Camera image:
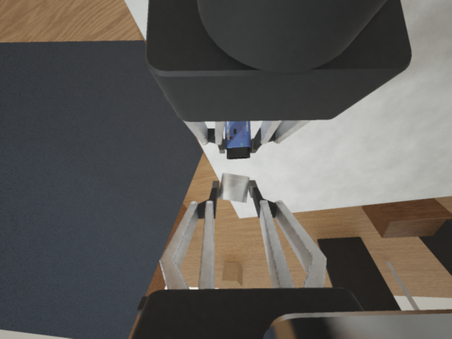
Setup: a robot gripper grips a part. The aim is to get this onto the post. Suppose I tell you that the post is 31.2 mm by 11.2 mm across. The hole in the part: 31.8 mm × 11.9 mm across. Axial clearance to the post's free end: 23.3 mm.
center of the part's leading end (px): x=236, y=175
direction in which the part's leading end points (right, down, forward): [0.16, -0.98, 0.12]
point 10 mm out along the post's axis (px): x=238, y=165
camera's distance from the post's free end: 20.4 cm
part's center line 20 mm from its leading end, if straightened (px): x=236, y=191

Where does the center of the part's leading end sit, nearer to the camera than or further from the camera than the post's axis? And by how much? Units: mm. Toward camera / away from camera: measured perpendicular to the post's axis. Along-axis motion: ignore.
Hard to tell from this view: probably between 22 mm nearer and 1 mm further. I'd look again from closer, or from another side.

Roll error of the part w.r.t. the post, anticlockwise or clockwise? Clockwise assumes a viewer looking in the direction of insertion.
clockwise

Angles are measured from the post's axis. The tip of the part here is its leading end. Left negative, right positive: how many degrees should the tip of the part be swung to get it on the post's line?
-10°

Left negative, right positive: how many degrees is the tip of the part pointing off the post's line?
10°

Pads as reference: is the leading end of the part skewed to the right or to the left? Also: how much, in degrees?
10° right
